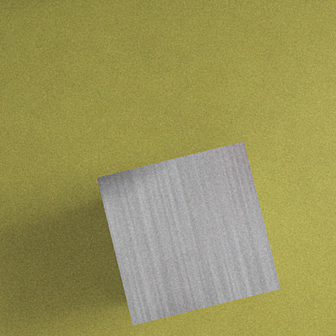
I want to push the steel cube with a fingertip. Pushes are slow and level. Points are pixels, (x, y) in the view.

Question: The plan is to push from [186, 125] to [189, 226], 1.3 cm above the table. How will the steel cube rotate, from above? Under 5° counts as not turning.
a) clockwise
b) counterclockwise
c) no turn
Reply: c
